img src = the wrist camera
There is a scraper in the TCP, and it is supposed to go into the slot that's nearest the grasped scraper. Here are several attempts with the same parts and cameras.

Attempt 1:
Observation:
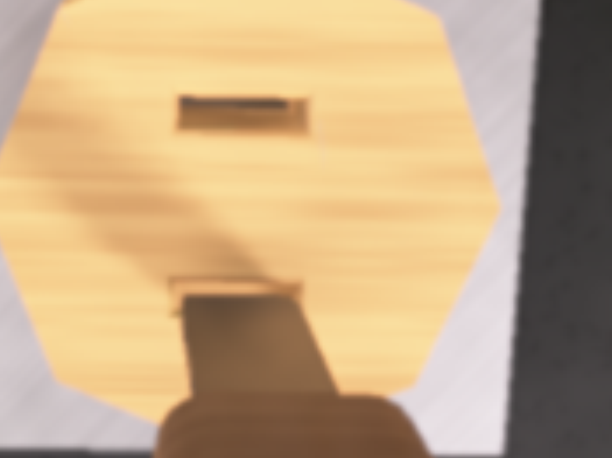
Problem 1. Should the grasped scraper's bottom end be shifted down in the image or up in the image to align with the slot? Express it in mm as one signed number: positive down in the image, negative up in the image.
0
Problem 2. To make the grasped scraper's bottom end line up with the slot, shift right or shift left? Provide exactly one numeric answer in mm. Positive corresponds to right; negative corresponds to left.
0
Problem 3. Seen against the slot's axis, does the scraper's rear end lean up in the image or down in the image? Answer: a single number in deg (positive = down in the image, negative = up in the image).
0
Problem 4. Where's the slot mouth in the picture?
(235, 298)
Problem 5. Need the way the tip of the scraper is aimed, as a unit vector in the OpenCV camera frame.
[-0.02, -0.33, 0.94]
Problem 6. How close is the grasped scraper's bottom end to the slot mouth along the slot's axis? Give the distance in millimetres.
Unclear when looking along the axis: roughly 0 to 15 mm. A side view would settle it.

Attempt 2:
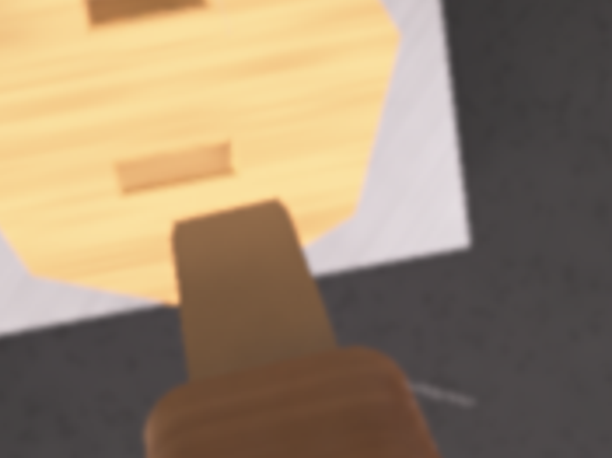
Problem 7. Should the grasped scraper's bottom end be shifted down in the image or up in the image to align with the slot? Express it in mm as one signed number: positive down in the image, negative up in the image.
+1
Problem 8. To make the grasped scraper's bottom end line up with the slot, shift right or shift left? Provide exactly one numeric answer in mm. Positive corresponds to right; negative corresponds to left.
-4
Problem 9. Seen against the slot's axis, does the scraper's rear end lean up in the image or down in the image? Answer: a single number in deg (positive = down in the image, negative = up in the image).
0
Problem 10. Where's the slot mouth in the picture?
(175, 168)
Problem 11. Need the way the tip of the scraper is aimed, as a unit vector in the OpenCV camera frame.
[-0.03, -0.42, 0.91]
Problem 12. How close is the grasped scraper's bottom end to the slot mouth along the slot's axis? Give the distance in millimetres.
Unclear when looking along the axis: roughly 16 to 39 mm. A side view would settle it.

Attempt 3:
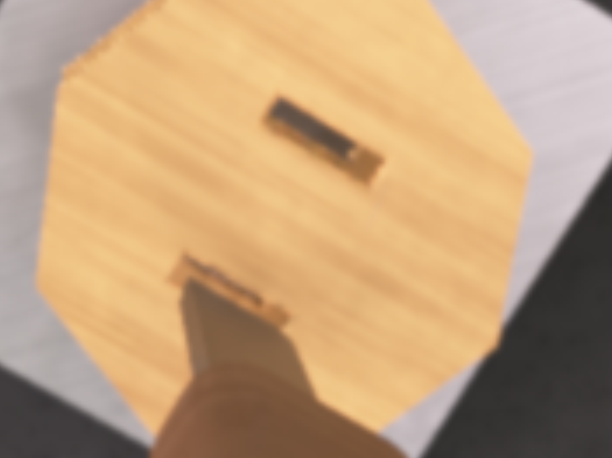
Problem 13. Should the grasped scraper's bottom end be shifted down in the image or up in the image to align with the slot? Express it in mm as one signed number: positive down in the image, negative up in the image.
0
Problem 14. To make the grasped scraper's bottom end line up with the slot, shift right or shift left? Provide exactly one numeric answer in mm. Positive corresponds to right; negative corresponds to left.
0
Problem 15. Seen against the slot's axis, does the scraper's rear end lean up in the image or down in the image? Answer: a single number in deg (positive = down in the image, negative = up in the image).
0
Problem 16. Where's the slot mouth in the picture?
(231, 299)
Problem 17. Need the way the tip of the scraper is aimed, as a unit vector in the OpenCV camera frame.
[-0.02, -0.32, 0.95]
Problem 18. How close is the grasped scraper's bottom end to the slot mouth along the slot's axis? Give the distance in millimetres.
Unclear when looking along the axis: roughly 0 to 18 mm. A side view would settle it.

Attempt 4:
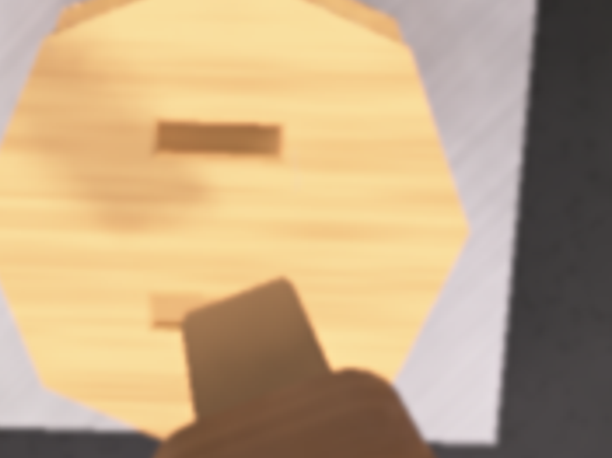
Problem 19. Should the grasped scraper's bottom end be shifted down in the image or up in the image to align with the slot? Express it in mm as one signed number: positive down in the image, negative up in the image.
+4
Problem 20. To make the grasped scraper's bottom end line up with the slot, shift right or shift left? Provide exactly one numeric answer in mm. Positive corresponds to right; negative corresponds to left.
-2
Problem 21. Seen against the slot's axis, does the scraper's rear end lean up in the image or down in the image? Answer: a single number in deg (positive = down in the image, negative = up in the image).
-4
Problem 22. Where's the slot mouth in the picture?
(213, 313)
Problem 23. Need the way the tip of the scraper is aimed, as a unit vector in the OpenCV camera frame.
[-0.02, -0.33, 0.94]
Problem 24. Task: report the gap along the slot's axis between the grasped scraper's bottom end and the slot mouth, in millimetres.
9 mm
